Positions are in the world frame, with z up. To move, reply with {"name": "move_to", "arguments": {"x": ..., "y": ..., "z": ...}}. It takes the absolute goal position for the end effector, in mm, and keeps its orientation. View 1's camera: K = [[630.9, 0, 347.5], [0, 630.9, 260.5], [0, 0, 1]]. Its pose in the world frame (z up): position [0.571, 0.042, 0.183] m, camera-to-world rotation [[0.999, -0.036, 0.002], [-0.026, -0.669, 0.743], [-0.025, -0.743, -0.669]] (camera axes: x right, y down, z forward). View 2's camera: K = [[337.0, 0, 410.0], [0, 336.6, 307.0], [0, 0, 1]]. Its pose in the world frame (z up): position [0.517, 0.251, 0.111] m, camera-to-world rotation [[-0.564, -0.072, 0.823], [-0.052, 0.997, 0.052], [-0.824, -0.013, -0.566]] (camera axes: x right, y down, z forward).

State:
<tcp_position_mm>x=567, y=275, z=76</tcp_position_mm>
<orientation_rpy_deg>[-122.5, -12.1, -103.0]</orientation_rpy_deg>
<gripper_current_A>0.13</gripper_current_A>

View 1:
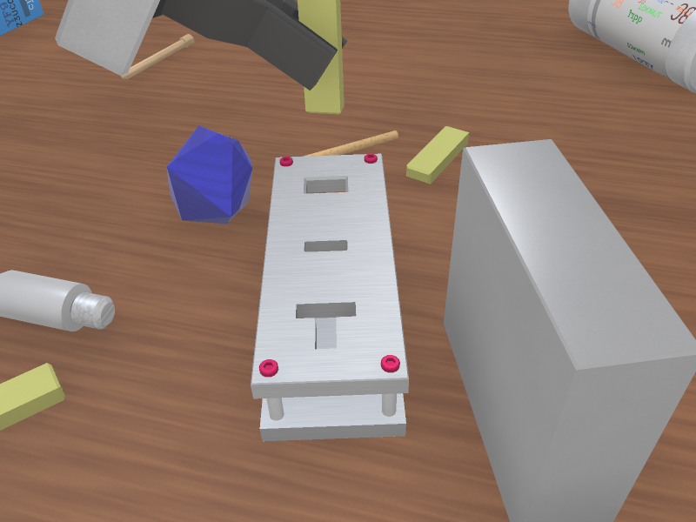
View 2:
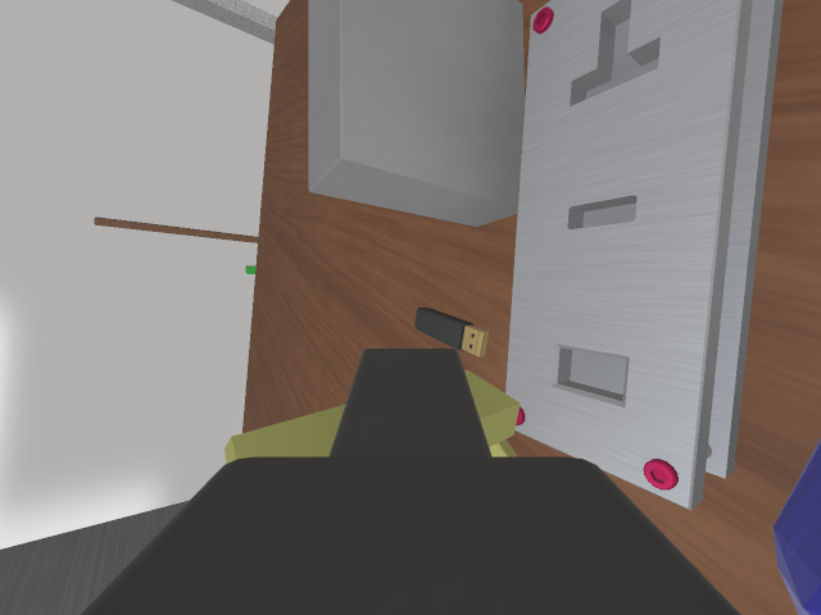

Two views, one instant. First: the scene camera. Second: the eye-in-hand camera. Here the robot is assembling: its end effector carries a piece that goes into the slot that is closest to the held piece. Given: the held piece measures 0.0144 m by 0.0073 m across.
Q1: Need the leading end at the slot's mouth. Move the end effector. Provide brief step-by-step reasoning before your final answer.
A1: Now at x=567, y=275, z=76
Move by x=-1, y=-3, z=-34
x: 567 - 1 = 566
y: 275 - 3 = 272
z: 76 - 34 = 42
Answer: {"name": "move_to", "arguments": {"x": 566, "y": 272, "z": 42}}
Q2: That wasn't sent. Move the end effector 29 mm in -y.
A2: {"name": "move_to", "arguments": {"x": 567, "y": 246, "z": 76}}
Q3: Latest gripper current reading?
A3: 0.13 A
